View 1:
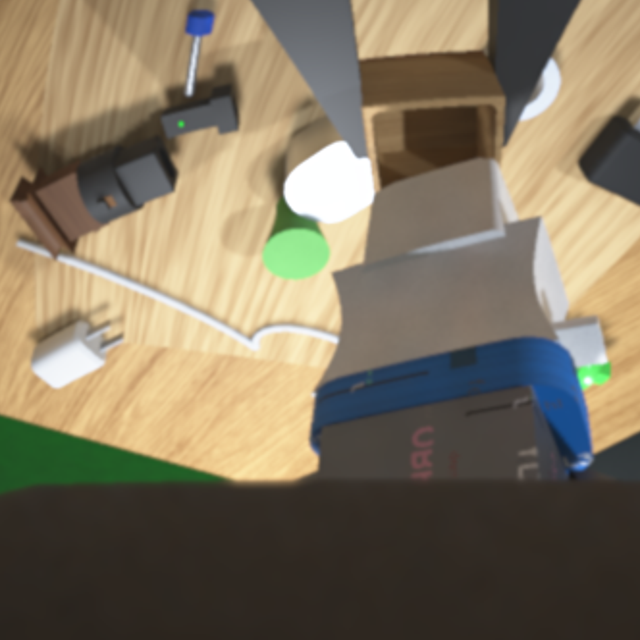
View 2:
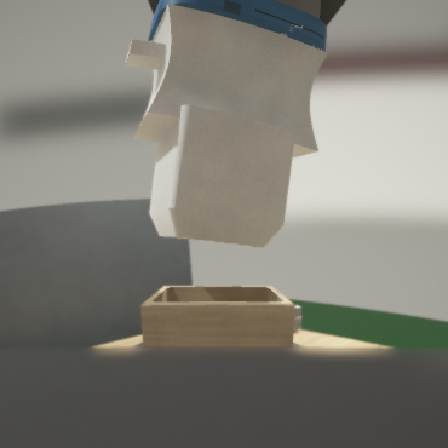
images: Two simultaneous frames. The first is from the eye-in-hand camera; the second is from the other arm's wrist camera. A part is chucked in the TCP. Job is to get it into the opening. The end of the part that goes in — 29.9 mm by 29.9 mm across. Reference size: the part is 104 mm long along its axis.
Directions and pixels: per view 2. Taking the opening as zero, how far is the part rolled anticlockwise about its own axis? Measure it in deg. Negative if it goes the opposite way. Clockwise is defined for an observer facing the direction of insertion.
+19.3

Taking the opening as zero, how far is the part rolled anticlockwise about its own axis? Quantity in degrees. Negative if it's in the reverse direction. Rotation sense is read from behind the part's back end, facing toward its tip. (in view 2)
+19.3

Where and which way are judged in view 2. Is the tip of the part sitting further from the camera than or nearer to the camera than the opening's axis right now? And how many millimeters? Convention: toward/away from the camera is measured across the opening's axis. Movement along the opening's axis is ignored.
Further, 6.4 mm

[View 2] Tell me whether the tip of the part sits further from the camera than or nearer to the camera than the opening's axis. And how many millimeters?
Further, 6.4 mm

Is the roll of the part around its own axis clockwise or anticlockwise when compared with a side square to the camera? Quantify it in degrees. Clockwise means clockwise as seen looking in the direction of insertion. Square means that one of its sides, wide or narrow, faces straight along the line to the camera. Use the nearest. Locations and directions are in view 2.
Anticlockwise, 17.9 degrees

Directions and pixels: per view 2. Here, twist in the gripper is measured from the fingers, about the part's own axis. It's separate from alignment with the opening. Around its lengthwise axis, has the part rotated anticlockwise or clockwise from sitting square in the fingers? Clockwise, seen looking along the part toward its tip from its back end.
Anticlockwise

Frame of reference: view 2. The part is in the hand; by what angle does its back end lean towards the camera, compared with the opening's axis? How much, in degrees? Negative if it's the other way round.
+0.1

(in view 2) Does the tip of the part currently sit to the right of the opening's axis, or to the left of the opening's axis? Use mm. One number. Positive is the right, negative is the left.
-2.5

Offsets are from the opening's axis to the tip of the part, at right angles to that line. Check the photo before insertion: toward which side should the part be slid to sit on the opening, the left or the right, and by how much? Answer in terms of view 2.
The right, 2.5 mm
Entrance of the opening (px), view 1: (436, 156)
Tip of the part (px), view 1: (453, 205)
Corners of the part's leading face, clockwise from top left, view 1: (389, 184), (484, 156), (512, 228), (426, 249)
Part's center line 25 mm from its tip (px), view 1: (453, 274)
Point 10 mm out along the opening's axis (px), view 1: (440, 178)
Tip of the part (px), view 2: (208, 240)
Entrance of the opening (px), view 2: (217, 292)
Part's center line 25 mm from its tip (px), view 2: (219, 152)
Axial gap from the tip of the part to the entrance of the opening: 13.7 mm
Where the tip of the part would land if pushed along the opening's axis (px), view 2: (208, 290)
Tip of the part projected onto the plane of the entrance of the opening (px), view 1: (446, 175)

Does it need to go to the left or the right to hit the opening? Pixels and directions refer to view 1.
left

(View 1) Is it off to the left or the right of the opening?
right
